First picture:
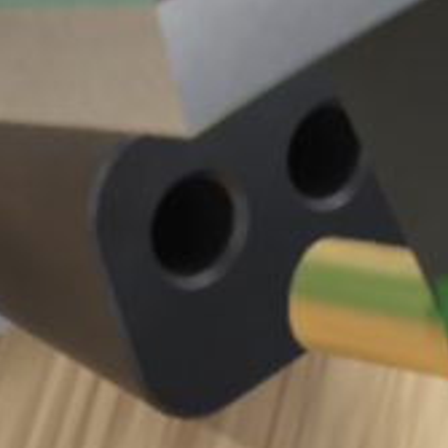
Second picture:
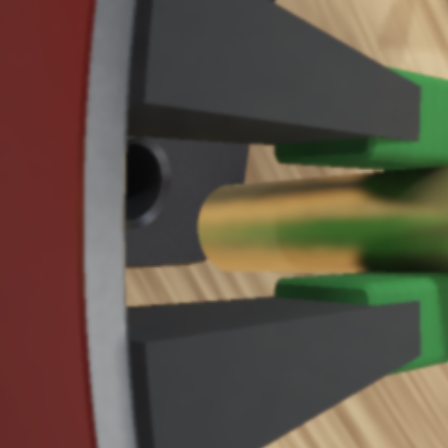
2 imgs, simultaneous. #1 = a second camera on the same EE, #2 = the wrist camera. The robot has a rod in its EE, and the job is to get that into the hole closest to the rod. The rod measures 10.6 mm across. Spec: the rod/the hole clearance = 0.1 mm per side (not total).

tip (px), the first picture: [326, 295]
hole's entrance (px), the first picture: [199, 229]
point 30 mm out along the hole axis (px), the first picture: [381, 300]
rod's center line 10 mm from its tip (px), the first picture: [414, 310]
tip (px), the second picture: [231, 228]
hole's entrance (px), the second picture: [135, 183]
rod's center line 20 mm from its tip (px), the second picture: [340, 223]
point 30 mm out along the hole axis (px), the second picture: [260, 226]
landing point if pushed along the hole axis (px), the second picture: [137, 194]
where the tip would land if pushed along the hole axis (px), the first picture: [188, 239]
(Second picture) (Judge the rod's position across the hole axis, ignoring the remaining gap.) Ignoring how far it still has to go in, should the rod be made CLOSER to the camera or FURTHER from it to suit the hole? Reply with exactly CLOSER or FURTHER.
CLOSER
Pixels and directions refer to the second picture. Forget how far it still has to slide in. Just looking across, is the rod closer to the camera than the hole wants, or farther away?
farther away
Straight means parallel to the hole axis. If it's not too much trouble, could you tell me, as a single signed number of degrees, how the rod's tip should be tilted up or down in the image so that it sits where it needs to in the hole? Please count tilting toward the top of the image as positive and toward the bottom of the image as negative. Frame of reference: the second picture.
+13°
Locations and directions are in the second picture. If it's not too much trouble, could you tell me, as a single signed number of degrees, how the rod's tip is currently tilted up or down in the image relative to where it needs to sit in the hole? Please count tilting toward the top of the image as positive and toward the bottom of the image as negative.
-13°
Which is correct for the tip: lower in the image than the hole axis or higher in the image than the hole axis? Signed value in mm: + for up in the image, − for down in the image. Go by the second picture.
-1.3
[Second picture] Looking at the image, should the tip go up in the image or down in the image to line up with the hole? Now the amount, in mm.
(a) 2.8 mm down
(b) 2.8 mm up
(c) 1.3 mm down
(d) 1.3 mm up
d
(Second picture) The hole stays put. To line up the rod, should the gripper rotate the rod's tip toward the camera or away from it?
Rotate the tip 3° toward the camera.
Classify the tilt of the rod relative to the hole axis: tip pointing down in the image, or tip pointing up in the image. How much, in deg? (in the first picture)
9 deg down
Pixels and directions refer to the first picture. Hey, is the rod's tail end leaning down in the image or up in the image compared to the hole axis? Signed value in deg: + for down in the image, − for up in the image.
-9
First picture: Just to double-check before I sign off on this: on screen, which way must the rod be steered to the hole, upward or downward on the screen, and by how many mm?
Upward, 1.4 mm
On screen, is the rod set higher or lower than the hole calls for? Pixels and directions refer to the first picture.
lower
